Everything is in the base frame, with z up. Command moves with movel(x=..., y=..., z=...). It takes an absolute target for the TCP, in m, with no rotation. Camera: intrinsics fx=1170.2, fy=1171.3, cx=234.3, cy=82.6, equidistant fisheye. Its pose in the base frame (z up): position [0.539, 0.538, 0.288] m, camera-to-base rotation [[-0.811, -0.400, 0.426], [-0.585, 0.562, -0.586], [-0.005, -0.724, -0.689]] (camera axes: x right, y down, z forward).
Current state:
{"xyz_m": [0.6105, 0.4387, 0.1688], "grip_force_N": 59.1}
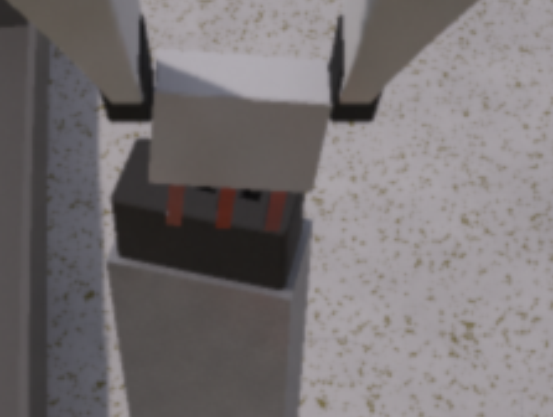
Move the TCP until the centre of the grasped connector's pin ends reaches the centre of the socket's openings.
movel(x=0.6228, y=0.4262, z=0.1589)
